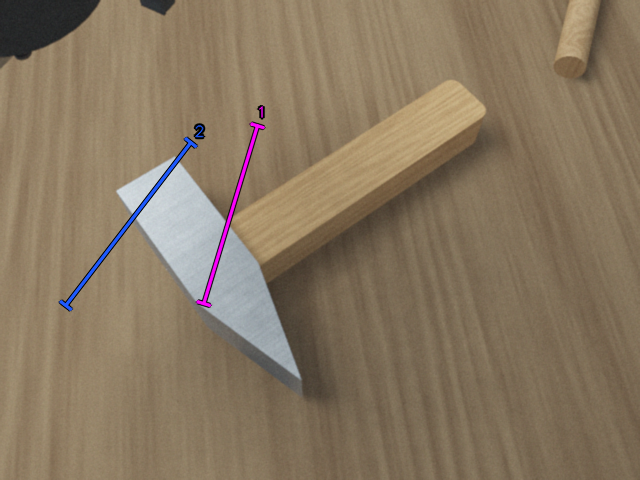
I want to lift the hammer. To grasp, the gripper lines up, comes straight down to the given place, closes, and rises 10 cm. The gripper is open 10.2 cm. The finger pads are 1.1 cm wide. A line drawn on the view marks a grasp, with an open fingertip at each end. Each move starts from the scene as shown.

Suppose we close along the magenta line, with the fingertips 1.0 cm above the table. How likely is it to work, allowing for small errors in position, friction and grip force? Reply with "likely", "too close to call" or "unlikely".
unlikely

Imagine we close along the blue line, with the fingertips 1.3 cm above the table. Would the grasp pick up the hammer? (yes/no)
no
